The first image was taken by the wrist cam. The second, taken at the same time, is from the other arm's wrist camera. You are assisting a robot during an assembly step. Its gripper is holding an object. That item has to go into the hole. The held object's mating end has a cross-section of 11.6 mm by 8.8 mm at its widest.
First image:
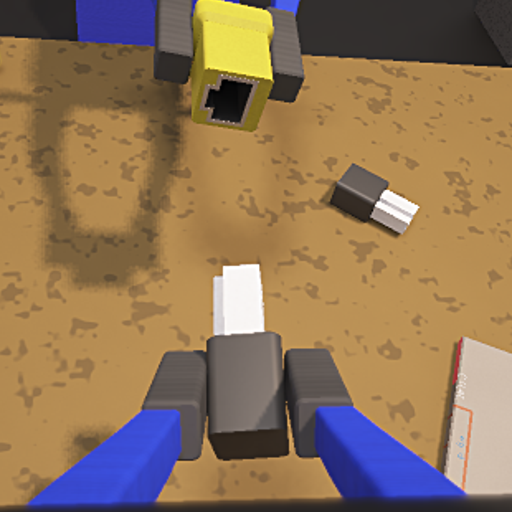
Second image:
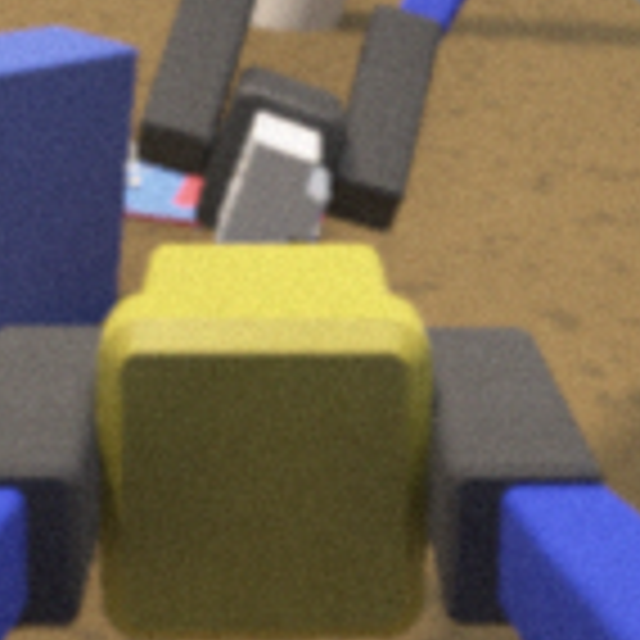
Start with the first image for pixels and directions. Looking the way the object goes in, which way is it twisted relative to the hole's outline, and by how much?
Counterclockwise, 20°

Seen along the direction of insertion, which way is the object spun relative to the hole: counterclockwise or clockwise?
It's spun counterclockwise.
